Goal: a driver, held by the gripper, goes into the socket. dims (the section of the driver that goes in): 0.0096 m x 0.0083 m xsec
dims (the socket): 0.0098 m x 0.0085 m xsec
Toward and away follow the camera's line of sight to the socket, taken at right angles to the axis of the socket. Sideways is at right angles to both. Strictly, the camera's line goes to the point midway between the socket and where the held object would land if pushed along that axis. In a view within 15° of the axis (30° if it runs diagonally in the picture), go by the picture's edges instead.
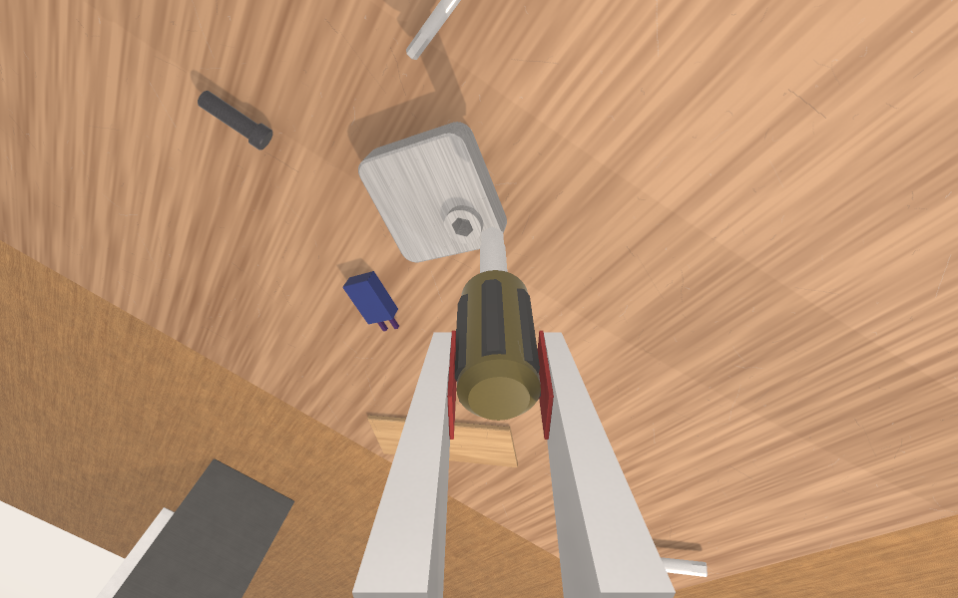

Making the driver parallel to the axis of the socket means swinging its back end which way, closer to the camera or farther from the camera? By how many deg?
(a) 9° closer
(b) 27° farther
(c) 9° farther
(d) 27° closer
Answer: c

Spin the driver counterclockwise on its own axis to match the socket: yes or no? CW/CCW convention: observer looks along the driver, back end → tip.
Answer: yes

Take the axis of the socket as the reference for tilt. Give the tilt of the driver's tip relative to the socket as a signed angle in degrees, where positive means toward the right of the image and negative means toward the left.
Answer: -11°

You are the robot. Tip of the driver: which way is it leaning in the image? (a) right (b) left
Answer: b

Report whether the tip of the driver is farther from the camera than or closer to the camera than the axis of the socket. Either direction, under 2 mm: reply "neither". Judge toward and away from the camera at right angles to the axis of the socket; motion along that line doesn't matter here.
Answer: closer

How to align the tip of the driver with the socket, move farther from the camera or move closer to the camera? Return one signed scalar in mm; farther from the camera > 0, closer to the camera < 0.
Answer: 16
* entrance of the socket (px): (462, 227)
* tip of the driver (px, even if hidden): (492, 236)
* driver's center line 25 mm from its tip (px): (493, 270)
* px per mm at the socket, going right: 2.3
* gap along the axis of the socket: 20 mm
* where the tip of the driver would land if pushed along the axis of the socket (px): (502, 211)
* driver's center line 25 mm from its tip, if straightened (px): (476, 274)
